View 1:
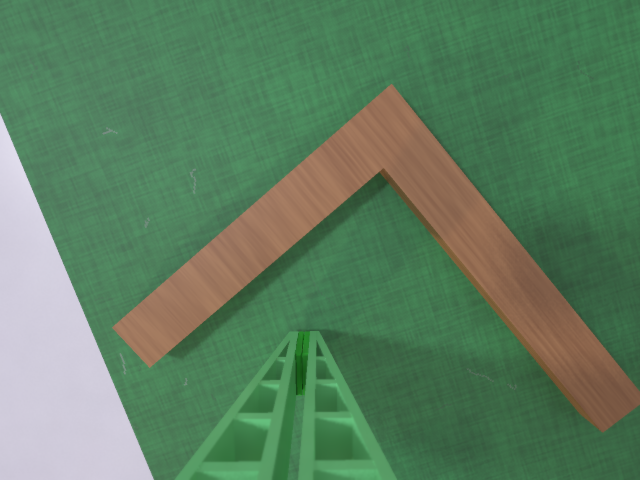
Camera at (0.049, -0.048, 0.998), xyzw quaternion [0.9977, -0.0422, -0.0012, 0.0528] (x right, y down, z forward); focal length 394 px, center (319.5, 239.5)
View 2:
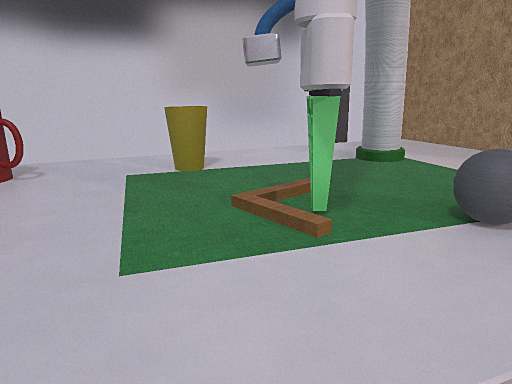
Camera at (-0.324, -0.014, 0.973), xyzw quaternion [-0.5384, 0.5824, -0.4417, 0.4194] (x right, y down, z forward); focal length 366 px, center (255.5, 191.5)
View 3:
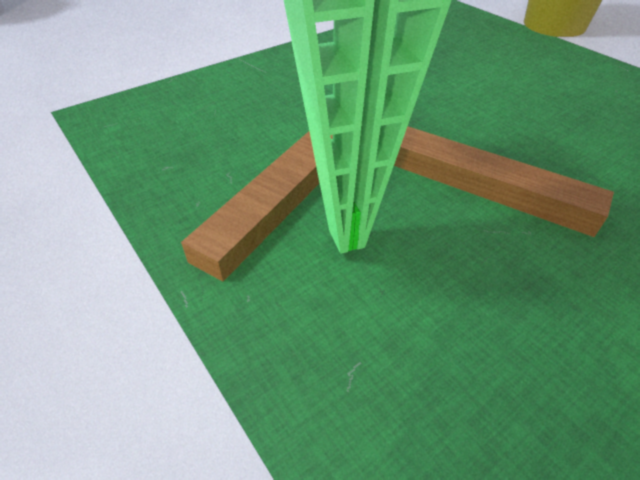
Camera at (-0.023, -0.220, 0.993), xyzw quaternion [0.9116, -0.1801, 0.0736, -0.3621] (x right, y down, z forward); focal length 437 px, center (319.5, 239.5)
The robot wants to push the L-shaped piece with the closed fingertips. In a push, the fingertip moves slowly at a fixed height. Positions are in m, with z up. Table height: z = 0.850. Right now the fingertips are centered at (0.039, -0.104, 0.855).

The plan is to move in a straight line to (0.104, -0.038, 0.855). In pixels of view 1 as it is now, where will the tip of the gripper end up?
(470, 156)

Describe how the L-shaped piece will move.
It slides along with almost no turn.

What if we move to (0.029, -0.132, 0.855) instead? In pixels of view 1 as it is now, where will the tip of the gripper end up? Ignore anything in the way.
(286, 421)
